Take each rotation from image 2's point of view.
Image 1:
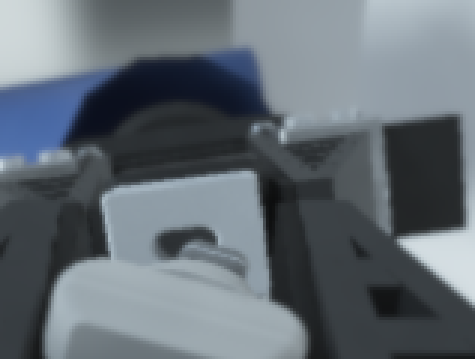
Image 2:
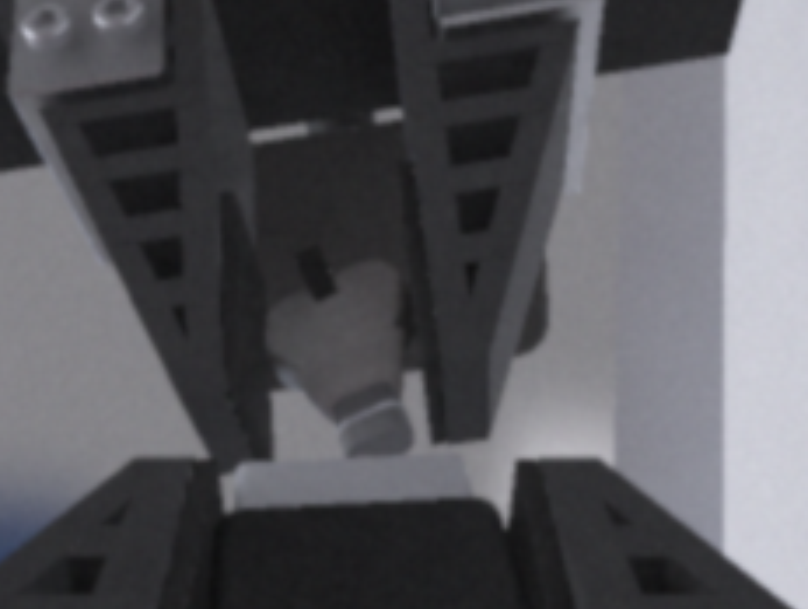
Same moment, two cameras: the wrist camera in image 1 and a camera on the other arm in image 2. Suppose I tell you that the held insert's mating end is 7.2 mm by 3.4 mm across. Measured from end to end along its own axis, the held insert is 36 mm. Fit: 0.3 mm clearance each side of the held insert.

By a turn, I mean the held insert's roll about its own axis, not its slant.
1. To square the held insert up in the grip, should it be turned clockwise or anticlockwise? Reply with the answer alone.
clockwise
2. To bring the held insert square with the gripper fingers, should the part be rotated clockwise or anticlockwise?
clockwise
